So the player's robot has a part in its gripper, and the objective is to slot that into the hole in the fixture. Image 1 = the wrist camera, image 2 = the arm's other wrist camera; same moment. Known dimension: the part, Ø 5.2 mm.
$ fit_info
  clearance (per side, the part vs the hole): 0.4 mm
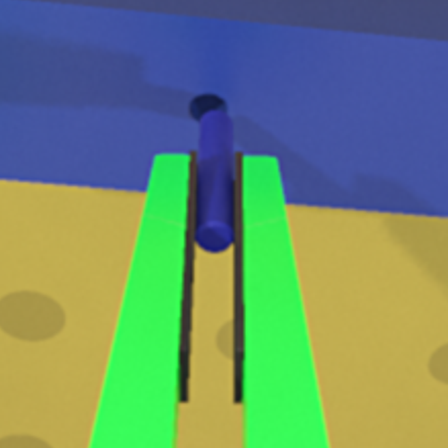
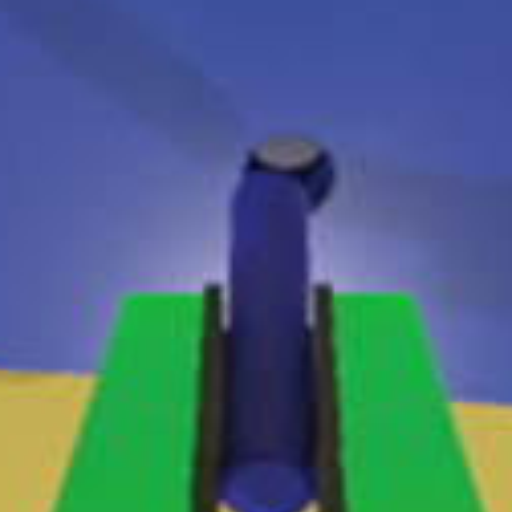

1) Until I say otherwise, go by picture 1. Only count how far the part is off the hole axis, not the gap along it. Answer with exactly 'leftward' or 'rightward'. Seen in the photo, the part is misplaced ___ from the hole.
rightward
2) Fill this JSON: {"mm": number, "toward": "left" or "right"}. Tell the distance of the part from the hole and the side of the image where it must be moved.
{"mm": 1.3, "toward": "left"}
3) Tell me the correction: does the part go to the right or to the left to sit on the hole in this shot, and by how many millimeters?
To the left, 1.3 millimeters
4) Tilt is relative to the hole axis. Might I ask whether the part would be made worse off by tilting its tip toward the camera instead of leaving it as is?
No
